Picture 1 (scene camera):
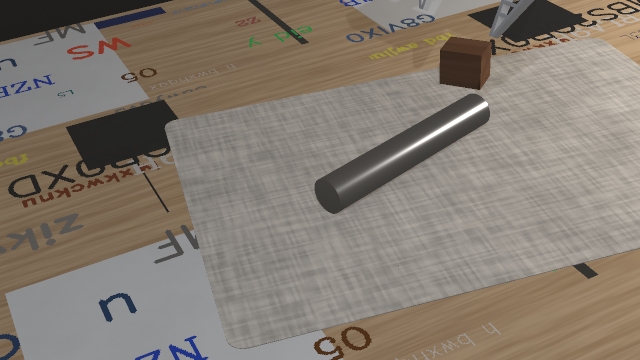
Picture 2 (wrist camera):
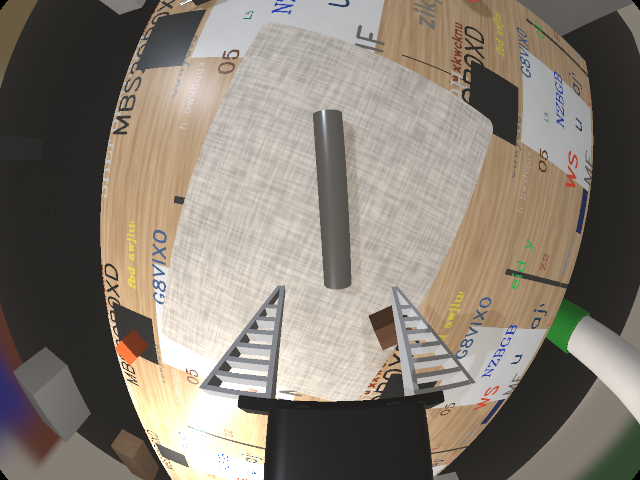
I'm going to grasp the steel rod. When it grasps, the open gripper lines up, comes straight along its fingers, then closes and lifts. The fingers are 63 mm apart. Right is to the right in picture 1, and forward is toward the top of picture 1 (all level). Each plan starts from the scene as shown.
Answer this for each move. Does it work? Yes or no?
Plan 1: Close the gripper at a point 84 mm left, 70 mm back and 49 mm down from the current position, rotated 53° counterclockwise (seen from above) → No
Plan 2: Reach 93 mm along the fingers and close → Yes
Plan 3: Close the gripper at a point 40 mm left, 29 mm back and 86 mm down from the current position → Yes
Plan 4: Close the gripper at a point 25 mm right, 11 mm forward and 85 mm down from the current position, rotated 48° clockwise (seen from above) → No
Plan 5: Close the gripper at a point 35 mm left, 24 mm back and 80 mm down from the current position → Yes
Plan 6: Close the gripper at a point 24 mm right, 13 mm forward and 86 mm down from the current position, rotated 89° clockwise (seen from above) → No
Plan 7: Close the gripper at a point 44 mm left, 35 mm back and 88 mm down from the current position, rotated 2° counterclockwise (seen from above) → Yes
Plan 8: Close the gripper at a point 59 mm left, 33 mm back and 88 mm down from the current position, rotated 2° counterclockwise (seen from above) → Yes
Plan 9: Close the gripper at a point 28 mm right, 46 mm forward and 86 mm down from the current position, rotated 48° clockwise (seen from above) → No
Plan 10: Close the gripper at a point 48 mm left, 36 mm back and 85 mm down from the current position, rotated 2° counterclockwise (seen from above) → Yes
